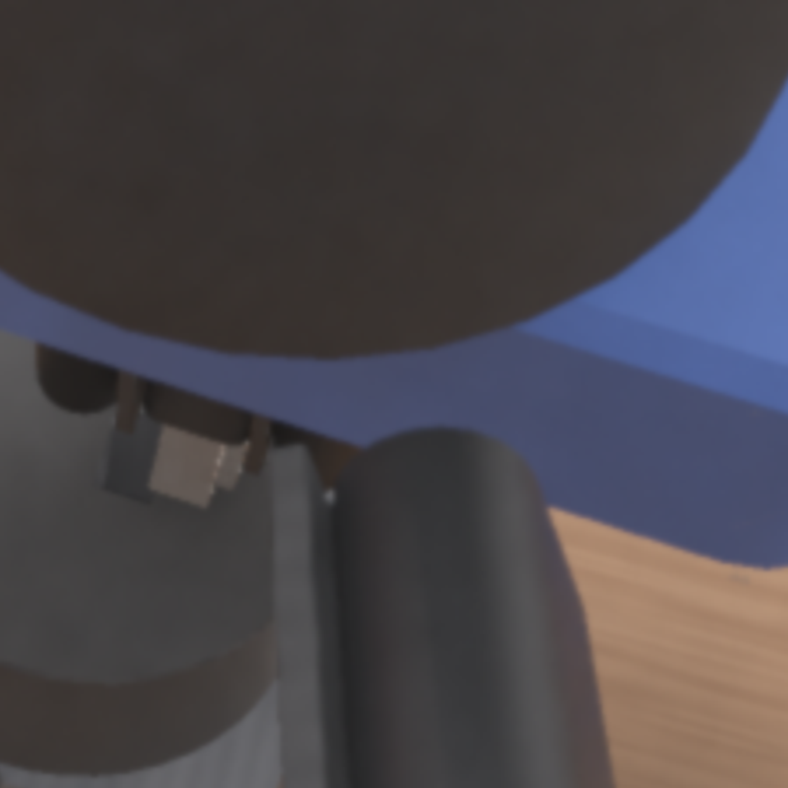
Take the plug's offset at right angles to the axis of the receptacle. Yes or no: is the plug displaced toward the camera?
Yes
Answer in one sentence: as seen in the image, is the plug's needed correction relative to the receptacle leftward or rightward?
Its needed correction is leftward.
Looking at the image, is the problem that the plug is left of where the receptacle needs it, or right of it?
It's right of it.
